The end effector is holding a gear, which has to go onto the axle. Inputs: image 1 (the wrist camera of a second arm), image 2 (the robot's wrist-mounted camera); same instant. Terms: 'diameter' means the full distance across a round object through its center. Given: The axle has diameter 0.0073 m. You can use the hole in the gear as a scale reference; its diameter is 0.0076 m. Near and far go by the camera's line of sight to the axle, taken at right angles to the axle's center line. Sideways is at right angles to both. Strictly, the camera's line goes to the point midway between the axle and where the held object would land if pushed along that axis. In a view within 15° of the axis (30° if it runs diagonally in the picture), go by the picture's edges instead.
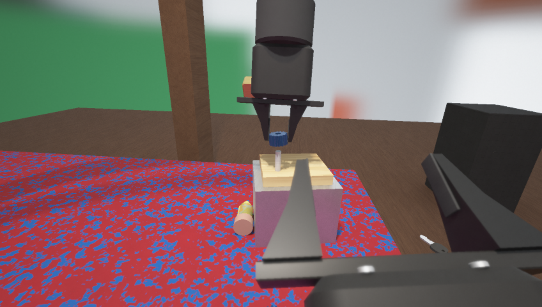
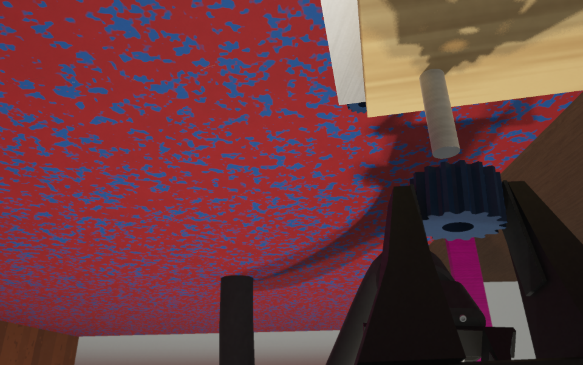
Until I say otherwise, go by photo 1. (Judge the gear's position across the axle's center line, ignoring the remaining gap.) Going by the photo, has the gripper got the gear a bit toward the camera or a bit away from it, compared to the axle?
A bit away from the camera, 1.2 mm.

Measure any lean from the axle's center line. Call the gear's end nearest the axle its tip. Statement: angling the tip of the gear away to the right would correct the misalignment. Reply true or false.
false

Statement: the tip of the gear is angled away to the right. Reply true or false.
true

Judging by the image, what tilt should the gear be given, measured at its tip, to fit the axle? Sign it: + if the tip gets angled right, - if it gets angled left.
-5.3°
